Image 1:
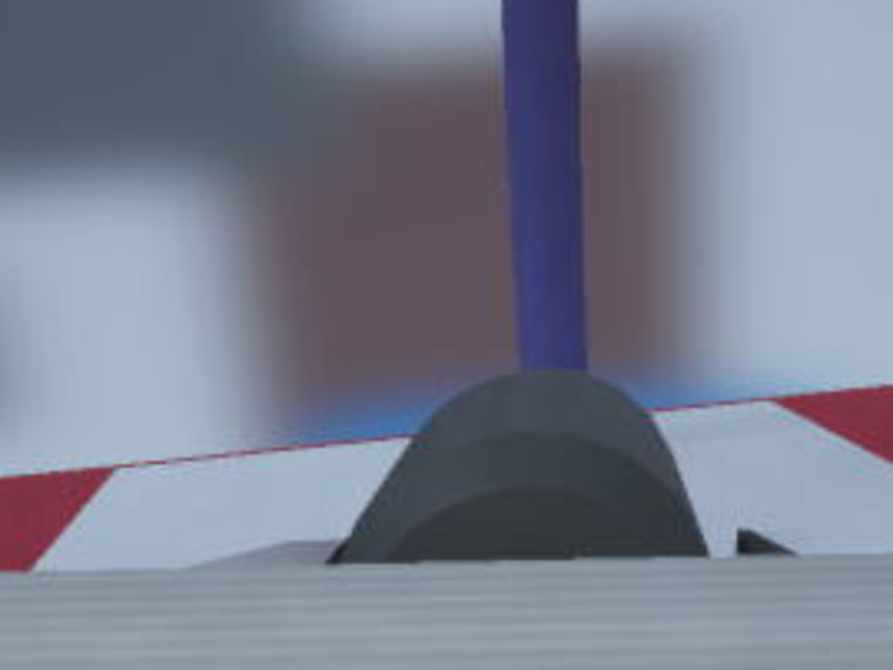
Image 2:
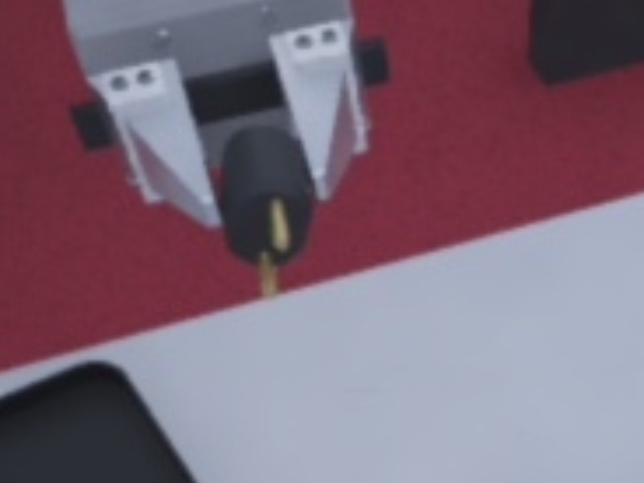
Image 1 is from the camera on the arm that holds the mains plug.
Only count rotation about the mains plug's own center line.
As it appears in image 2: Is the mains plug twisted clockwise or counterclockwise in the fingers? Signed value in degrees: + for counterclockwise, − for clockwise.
-22

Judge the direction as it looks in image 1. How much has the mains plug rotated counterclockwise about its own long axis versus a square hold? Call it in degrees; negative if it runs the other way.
22

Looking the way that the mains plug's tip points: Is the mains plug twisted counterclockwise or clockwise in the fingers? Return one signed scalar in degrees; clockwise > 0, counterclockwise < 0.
-22
